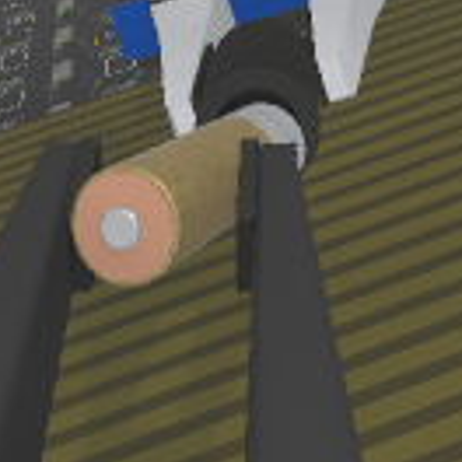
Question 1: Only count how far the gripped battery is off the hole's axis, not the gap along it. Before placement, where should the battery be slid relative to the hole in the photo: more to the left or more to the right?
It should be slid more to the left.
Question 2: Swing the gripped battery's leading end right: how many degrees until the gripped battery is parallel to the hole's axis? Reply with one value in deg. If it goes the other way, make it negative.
-19
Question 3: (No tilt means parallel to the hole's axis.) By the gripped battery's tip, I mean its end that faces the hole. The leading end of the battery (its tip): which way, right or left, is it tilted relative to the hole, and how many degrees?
Right, 19°
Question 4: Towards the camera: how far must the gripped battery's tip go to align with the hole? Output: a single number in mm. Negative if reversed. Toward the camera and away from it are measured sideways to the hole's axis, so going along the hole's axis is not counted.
-2.0
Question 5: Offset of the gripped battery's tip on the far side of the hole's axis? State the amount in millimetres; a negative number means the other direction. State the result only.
-2.0
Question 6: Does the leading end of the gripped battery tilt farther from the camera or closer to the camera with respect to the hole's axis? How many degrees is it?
7° farther
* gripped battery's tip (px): (264, 147)
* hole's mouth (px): (257, 131)
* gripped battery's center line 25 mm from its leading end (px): (204, 181)
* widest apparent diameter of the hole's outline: 86 px
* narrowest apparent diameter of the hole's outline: 83 px
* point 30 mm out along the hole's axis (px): (251, 197)
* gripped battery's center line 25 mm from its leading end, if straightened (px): (259, 208)
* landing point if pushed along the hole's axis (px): (265, 121)
